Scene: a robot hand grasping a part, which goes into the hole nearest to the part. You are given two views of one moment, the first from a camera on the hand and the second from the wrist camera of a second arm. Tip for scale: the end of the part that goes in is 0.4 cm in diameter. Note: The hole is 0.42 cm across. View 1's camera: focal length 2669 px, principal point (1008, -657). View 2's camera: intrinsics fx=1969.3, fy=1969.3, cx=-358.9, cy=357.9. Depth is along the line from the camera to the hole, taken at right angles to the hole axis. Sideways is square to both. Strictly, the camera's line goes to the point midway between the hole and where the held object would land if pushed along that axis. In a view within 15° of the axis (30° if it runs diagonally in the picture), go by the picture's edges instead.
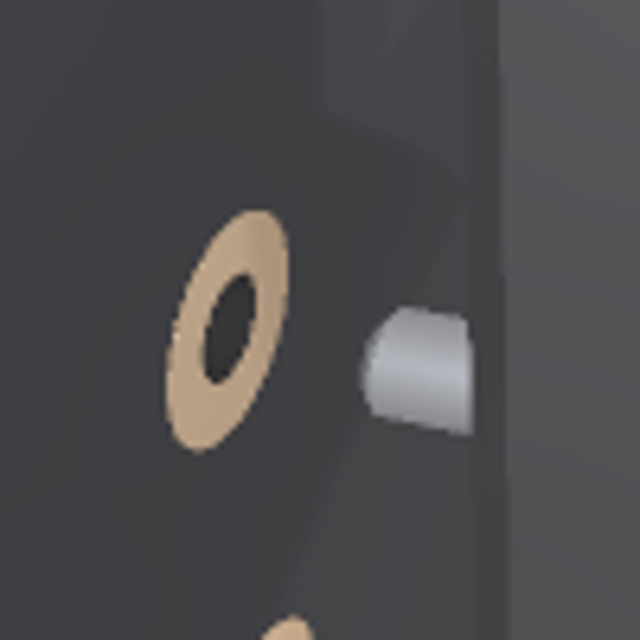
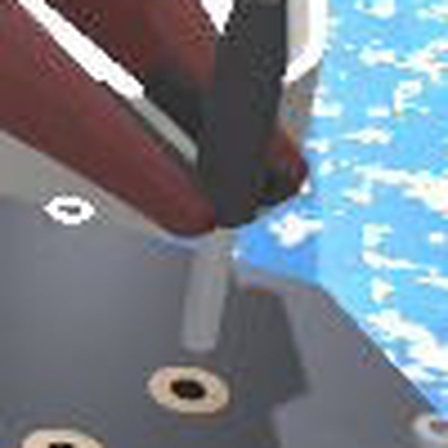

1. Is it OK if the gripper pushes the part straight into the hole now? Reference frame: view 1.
Yes. It's lined up and straight, so guide it straight in.
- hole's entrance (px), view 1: (229, 328)
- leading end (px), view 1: (378, 358)
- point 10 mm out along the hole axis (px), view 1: (462, 375)
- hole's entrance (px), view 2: (188, 389)
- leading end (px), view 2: (196, 345)
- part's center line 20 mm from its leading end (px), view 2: (225, 194)
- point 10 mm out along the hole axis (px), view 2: (201, 318)
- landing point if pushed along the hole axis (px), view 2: (188, 390)
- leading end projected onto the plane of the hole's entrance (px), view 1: (229, 328)
